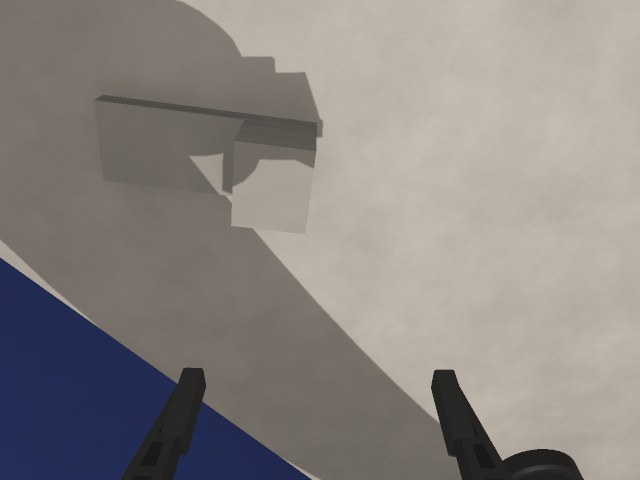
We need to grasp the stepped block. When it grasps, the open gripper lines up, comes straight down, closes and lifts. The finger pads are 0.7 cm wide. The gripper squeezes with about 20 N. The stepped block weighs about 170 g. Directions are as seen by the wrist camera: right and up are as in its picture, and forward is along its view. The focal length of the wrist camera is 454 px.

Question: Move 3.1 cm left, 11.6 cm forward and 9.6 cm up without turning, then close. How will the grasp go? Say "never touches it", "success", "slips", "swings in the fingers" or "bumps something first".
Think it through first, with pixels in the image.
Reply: Open fingertips: (203, 155) and (331, 156)
Their height above the table: 3.3 cm
Way in: clear.
The fingers overlap it by 2.0 cm from their tips.
Width at the pads: 4.4 cm
Once gripped, the pads press on it about 5° from head-on.
Weight: about 170 g
Center of mass: (240, 163), 2.8 cm horizontally from the middle of where it's gripped
The pads can hold that.
Answer: success
